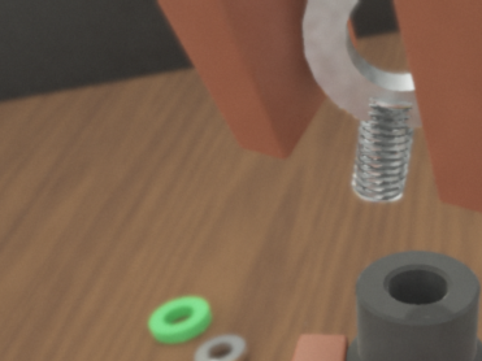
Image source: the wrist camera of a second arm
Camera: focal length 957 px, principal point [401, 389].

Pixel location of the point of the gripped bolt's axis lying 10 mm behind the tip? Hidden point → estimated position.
[389, 109]
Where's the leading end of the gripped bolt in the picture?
[377, 189]
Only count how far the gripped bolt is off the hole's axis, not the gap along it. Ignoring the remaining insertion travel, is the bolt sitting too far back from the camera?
Yes.
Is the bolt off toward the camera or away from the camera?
away from the camera
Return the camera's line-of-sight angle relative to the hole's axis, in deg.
54
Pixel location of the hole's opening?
[417, 283]
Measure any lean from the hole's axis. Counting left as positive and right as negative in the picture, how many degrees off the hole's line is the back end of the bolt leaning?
-8°
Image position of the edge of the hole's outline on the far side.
[417, 266]
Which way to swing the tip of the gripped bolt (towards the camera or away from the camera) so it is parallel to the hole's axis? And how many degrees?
2° towards
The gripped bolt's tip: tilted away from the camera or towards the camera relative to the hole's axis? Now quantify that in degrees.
2° away
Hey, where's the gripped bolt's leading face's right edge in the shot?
[403, 193]
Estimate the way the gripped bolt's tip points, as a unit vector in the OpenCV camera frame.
[-0.14, 0.71, 0.69]
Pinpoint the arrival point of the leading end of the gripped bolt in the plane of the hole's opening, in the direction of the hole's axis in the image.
[379, 266]
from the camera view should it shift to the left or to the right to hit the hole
to the right
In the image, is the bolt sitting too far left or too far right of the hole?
Left
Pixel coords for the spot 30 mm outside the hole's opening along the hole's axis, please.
[421, 29]
